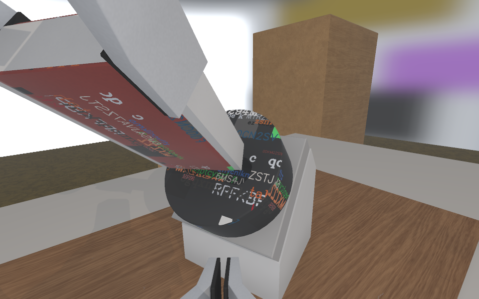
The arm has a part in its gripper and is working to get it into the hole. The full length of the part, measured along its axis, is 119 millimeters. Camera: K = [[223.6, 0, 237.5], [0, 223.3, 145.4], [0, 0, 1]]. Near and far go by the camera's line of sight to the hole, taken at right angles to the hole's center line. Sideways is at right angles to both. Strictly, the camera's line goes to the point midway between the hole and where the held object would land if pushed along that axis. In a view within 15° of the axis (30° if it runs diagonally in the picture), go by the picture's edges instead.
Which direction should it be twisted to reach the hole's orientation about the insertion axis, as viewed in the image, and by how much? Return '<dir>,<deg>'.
clockwise,13

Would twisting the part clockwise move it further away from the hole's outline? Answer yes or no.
No

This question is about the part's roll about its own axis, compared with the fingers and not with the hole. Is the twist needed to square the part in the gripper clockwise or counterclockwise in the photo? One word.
clockwise

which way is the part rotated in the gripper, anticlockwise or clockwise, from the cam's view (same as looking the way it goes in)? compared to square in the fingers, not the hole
anticlockwise

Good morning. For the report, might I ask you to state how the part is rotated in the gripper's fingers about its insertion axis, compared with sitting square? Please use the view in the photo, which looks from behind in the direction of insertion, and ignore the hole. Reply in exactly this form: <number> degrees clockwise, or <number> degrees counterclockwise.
13 degrees counterclockwise

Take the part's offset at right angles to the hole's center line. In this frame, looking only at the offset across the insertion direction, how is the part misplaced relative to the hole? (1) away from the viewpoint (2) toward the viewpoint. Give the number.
1

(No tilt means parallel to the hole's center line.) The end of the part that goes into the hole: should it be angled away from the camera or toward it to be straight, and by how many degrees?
Toward the camera, 16°

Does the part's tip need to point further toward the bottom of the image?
Yes

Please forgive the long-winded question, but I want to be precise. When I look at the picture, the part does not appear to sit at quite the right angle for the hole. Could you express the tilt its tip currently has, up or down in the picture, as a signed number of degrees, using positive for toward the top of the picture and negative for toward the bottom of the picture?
+2°

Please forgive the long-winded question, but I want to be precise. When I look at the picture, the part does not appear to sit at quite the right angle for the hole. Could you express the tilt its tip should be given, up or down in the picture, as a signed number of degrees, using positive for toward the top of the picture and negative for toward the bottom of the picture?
-2°
